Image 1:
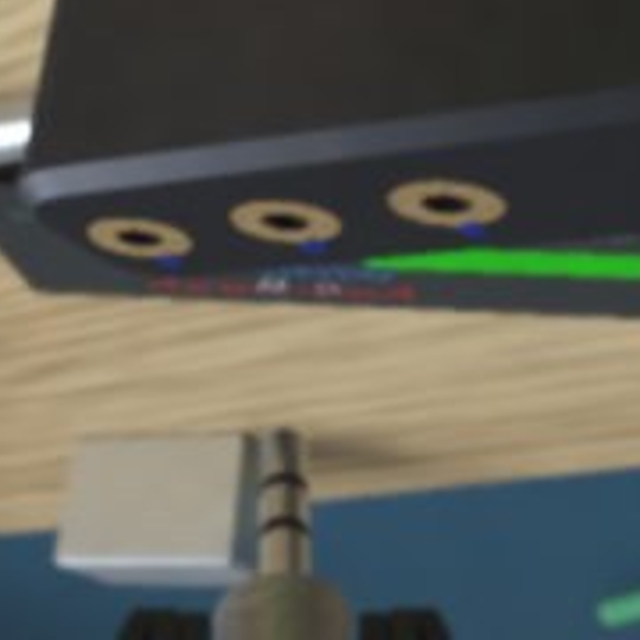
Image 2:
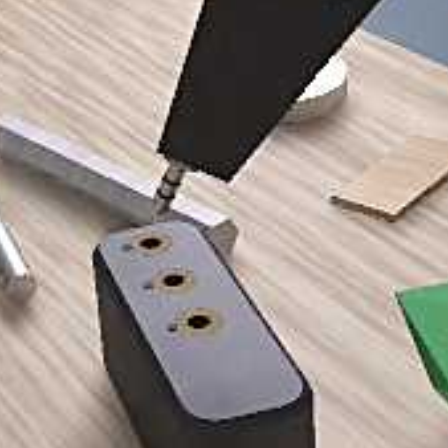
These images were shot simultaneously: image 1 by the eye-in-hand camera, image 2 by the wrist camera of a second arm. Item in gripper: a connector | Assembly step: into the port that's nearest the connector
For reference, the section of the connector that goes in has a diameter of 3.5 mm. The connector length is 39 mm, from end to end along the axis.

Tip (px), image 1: [284, 438]
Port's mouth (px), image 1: [285, 221]
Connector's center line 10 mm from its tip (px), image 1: [284, 561]
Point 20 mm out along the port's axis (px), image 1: [260, 490]
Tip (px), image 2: [157, 210]
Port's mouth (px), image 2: [173, 280]
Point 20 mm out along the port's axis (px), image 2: [165, 187]
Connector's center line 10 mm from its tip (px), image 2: [176, 170]
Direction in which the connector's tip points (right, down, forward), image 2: [-0.27, 0.76, 0.59]
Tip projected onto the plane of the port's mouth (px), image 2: [164, 284]
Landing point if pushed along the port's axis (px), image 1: [302, 229]

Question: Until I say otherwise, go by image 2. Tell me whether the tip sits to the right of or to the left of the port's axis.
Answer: Left

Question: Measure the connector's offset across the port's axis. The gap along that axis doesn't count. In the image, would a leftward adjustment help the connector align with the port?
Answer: No

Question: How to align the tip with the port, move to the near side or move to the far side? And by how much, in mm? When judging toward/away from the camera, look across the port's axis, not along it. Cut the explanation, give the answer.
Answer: 1.0 mm to the far side

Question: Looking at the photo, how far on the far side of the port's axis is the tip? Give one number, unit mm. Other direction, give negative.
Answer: -1.0

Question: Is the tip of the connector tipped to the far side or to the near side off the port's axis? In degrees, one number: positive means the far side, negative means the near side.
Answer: 12

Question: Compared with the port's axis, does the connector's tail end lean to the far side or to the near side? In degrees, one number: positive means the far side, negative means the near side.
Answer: -12

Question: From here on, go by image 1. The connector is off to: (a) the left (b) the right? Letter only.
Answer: b

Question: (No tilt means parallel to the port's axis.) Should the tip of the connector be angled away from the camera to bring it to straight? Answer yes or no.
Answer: no

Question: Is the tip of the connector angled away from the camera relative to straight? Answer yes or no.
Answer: yes
